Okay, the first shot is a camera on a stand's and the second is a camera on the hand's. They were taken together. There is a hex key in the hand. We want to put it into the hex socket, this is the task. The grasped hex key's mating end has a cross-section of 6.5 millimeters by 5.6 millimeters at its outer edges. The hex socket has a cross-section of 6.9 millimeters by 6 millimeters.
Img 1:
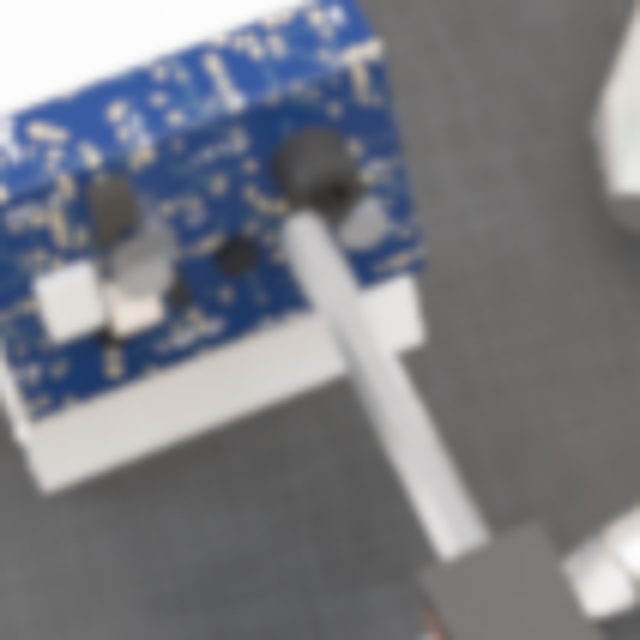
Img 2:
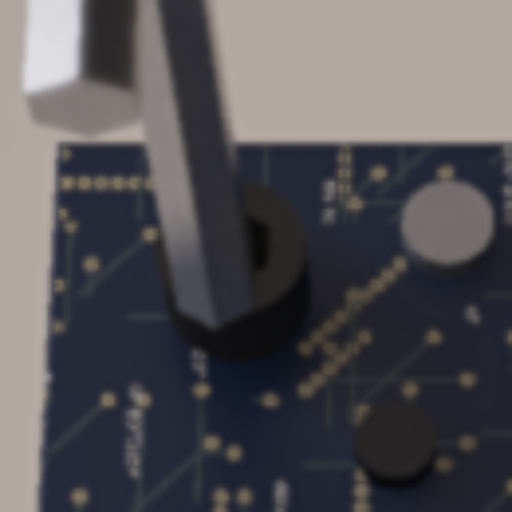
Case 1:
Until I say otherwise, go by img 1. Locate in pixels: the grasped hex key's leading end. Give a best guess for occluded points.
(299, 228)
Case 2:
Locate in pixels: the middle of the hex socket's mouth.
(328, 198)
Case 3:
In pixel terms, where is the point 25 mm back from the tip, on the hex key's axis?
(364, 352)
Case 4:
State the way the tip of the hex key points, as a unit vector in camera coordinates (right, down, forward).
[-0.42, -0.67, 0.61]
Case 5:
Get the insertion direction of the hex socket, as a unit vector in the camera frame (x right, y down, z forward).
[-0.42, -0.67, 0.61]
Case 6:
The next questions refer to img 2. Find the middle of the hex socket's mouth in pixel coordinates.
(230, 246)
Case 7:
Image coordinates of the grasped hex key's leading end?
(217, 292)
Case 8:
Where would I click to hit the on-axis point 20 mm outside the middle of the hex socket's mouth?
(210, 121)
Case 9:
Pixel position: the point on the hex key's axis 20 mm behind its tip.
(195, 169)
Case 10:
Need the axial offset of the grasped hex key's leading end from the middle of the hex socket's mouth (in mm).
3.7
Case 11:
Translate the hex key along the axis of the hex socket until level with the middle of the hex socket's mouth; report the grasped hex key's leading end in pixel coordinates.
(220, 313)
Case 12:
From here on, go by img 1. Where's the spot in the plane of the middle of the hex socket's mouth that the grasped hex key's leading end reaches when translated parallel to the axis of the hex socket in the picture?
(290, 210)
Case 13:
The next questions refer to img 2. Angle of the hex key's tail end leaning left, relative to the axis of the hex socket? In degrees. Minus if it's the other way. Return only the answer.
0
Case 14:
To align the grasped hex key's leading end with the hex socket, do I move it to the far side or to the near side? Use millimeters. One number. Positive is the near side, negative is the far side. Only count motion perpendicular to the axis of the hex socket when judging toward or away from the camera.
-5.6
